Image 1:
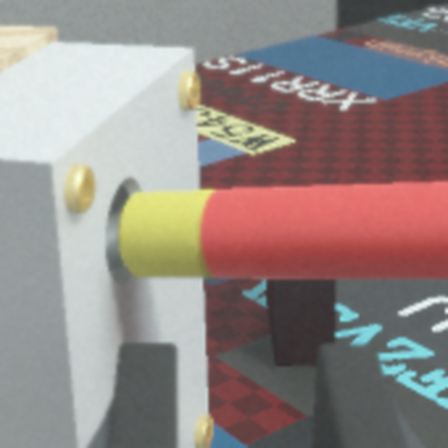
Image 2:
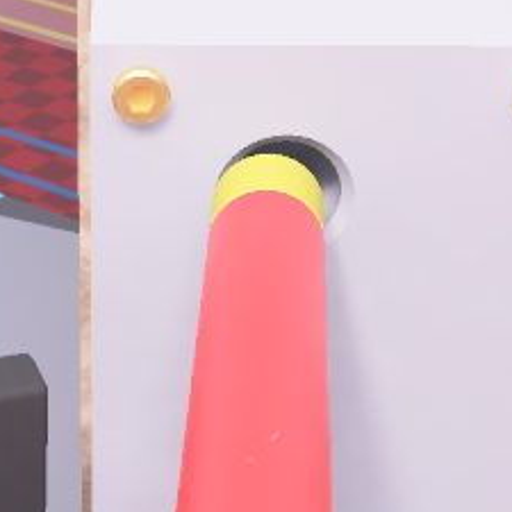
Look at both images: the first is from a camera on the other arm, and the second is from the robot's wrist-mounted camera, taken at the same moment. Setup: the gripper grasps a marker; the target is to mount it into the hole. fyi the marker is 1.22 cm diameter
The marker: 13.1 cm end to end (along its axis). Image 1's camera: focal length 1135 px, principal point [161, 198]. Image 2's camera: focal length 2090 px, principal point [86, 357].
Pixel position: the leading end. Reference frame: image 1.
[134, 235]
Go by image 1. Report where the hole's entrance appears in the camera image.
[126, 230]
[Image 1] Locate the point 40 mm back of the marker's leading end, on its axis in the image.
[413, 231]
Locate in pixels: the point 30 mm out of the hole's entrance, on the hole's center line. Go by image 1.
[331, 251]
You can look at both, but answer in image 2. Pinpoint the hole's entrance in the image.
[284, 198]
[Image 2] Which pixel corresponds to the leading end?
[267, 204]
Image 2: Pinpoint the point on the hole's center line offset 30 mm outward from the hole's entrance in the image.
[301, 338]
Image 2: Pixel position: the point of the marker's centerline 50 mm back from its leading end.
[259, 389]
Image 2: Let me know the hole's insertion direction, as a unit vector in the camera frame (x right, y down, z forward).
[0.02, -0.53, 0.85]
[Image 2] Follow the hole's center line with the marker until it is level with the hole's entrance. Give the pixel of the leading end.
[266, 195]
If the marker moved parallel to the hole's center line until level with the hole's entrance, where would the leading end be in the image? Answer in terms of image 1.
[120, 233]
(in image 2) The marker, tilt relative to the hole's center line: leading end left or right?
right
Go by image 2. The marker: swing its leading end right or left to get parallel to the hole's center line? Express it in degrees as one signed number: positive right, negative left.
-3
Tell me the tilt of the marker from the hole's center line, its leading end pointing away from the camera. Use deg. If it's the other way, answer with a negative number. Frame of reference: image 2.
9
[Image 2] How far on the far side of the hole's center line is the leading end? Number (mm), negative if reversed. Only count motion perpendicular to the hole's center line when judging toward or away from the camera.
-0.7
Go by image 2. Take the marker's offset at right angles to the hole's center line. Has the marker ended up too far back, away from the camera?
No
